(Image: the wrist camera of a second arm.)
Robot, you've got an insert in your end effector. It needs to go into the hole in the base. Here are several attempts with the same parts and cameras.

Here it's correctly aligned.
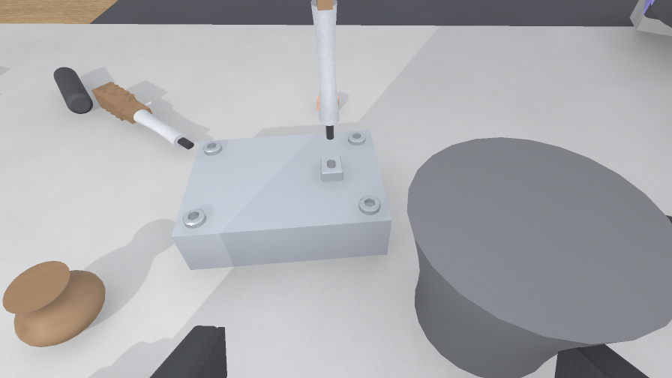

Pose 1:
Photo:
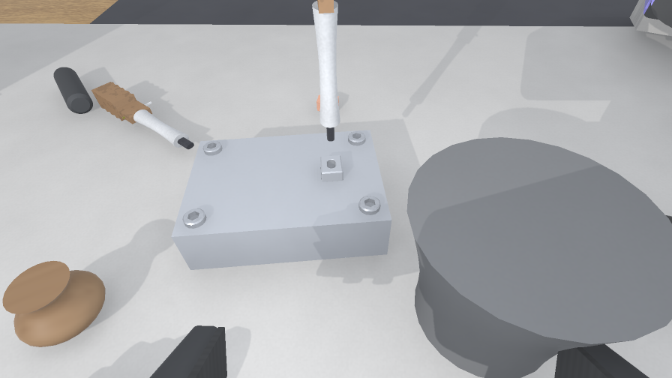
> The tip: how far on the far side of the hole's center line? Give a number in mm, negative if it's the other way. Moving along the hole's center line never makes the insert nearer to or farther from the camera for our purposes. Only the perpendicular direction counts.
0.0
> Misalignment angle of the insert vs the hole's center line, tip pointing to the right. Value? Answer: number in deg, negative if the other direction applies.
0
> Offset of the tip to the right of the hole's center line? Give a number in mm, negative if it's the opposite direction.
+0.2
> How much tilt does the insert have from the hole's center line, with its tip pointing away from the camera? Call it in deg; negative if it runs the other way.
0

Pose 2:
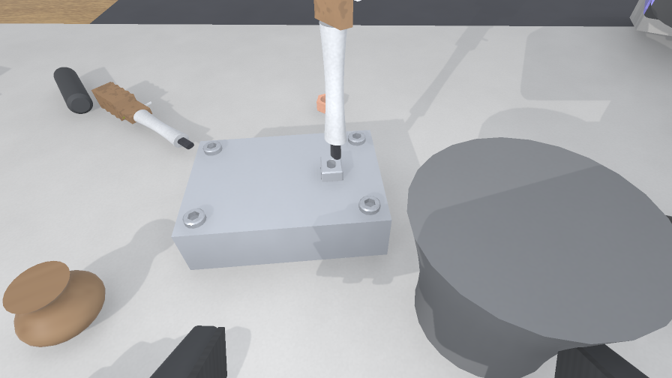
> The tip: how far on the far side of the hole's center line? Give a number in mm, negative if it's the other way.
-5.5
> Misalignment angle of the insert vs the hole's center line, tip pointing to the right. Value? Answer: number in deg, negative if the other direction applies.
-1
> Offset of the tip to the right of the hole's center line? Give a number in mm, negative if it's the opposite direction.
+1.4
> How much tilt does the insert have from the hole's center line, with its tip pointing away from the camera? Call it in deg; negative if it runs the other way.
-3

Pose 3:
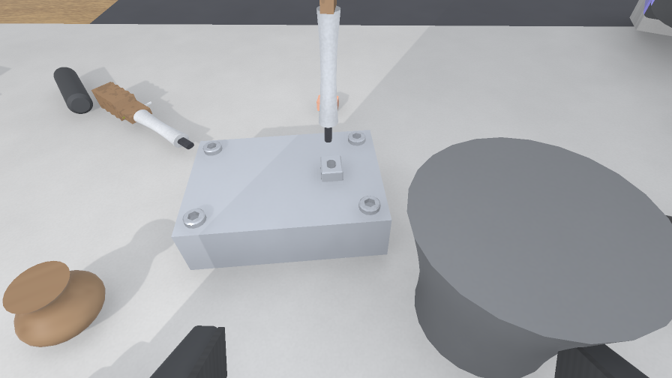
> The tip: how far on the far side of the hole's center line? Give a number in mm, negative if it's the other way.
+2.7
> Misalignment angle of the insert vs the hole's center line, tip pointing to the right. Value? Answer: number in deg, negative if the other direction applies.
-3
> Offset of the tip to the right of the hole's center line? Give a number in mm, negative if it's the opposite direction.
-0.6
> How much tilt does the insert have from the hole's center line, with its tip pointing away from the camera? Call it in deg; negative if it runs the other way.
-6

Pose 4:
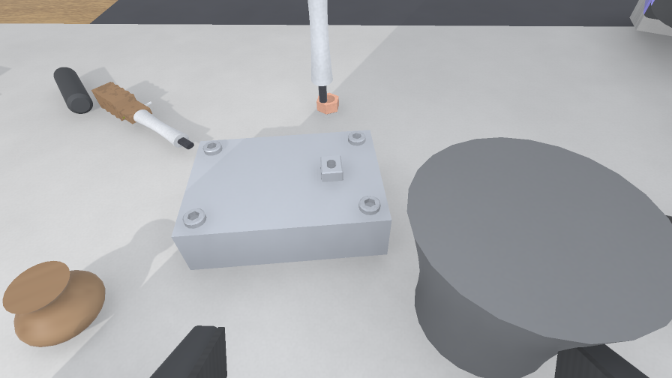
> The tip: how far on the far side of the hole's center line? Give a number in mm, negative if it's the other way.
+3.2
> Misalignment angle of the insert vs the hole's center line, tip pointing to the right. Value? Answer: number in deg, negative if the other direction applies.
0
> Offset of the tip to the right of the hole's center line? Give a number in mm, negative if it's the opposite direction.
-1.4
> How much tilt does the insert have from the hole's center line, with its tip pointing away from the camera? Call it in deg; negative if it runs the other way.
0

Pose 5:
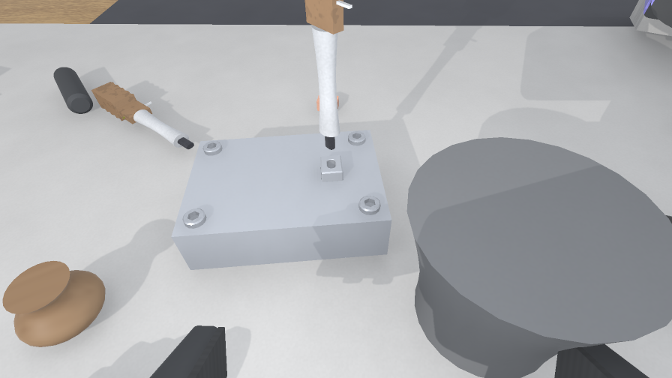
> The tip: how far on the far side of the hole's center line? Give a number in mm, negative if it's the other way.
+3.1
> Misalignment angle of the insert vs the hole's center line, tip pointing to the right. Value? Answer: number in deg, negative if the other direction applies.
0
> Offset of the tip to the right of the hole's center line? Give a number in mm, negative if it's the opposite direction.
-0.1
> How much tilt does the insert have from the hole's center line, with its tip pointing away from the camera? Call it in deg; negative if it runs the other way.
0
